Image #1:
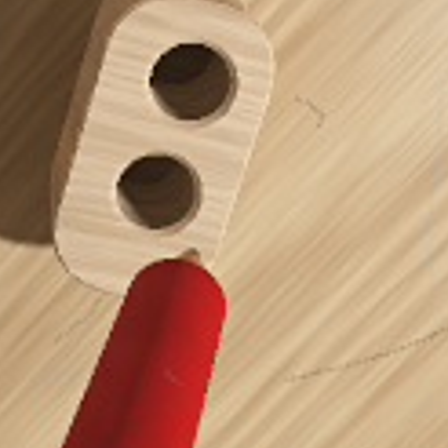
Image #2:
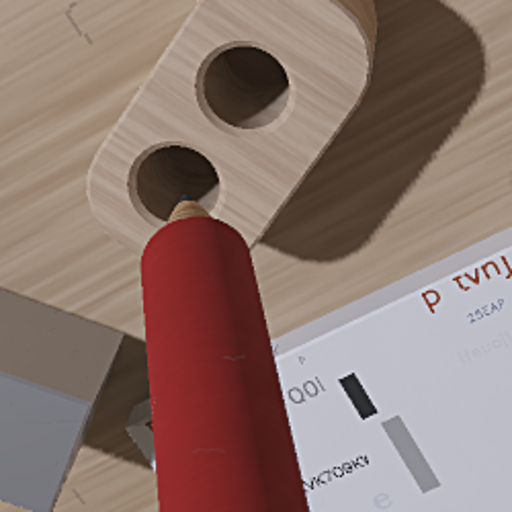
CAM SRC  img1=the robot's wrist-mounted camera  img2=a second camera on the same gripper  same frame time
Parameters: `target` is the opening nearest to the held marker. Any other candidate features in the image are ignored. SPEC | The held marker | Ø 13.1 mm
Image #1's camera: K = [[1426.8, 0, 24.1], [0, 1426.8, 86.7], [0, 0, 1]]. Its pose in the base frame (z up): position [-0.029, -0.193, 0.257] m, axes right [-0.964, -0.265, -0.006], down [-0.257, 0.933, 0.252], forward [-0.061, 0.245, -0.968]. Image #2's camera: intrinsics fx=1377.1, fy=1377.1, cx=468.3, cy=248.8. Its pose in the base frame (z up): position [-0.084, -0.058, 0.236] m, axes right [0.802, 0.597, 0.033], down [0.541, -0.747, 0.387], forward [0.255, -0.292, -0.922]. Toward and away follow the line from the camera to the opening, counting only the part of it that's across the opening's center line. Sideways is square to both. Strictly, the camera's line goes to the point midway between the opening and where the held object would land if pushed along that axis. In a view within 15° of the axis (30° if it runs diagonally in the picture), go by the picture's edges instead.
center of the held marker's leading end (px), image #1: [193, 252]
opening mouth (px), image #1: [156, 194]
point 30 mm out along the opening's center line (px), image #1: [172, 259]
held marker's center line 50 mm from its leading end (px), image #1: [139, 414]
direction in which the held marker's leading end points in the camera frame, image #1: [0.23, -0.25, 0.94]
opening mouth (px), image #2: [245, 89]
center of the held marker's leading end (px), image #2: [186, 198]
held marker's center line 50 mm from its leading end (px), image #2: [218, 406]
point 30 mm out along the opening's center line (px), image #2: [220, 151]
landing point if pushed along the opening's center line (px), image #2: [224, 111]
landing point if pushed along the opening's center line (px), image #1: [168, 169]

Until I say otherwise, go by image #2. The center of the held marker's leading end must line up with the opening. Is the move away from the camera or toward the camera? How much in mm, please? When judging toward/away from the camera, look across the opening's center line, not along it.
toward, 4.6 mm

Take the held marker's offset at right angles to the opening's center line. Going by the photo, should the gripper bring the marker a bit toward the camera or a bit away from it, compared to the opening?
A bit toward the camera, 4.6 mm.

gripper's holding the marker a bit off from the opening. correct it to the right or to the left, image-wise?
to the right

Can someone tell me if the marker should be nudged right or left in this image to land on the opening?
It should be nudged right.
